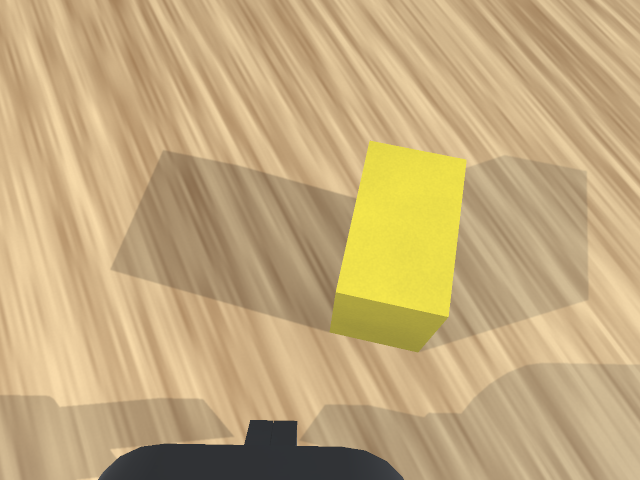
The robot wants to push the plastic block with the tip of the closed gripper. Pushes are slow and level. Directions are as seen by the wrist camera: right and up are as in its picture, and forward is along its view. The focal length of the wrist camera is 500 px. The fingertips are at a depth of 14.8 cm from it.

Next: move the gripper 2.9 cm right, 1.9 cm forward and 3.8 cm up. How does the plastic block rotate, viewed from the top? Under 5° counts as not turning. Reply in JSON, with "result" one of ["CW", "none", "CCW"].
{"result": "none"}
